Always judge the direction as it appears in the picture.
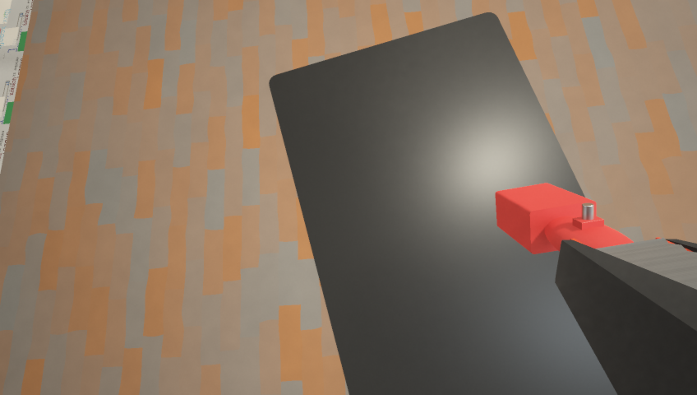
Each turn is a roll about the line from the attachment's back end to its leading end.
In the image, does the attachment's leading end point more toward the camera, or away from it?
away
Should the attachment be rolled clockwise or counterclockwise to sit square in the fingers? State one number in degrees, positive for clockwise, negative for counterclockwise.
9
